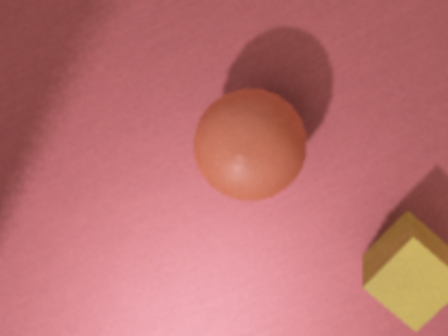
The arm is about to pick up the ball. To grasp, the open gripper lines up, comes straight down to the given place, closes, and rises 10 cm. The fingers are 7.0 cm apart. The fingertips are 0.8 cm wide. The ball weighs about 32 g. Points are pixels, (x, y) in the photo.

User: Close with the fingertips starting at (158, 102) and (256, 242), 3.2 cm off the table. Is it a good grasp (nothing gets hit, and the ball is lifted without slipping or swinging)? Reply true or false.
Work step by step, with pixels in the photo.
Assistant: Way in: clear.
The fingers overlap it by 0.9 cm from their tips.
They meet a corner or a slope.
That's too steep for friction to hold.
Answer: false
